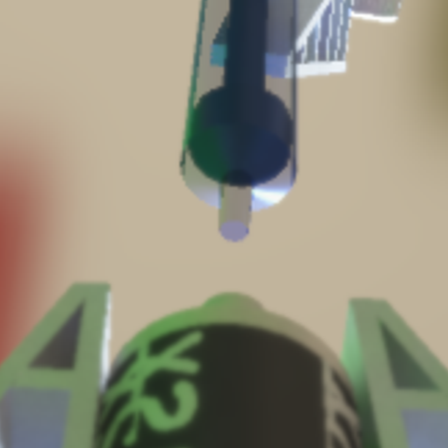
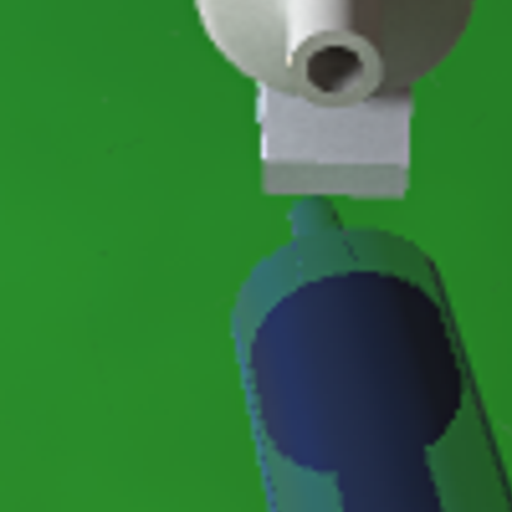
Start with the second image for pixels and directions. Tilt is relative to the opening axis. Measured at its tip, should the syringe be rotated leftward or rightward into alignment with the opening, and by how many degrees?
Rightward, 10.3°

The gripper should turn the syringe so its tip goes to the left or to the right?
So the tip goes to the right.

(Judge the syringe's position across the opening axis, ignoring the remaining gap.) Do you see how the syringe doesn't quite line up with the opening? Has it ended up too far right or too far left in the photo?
It's ended up too far left.

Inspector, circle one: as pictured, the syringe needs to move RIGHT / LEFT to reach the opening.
Right

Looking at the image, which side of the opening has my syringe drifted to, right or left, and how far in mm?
Left, 1.7 mm
